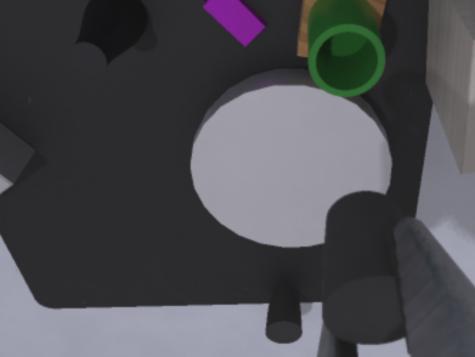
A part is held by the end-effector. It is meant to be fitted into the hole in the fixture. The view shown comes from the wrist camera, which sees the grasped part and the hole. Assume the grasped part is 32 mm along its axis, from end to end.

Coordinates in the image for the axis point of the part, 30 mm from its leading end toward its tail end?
[374, 307]

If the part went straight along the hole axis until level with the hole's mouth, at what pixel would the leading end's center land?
[343, 75]

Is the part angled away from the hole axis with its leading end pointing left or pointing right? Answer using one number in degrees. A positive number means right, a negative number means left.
0

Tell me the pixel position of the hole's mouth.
[346, 62]

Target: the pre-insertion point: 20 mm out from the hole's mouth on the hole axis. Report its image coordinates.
[350, 87]

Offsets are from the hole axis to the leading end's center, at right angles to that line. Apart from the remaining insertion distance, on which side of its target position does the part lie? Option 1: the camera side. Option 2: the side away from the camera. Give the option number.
2

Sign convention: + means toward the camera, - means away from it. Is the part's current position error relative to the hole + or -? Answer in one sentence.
The error is -.

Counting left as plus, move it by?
-2 mm

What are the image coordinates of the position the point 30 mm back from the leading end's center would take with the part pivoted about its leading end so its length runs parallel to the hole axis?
[374, 307]

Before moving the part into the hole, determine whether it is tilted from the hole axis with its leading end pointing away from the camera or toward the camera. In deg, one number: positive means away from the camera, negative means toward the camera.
0

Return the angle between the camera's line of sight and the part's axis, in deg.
42°

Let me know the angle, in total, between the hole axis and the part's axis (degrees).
0°
